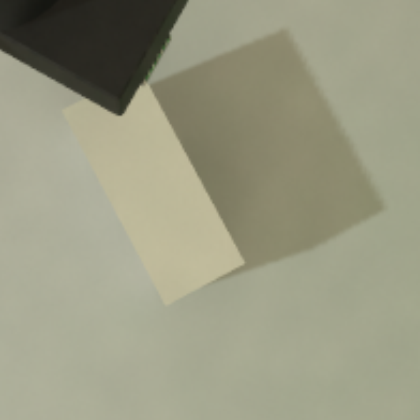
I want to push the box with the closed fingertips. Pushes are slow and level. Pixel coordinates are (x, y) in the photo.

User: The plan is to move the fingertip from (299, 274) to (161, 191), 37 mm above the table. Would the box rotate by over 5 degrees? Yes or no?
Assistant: Yes
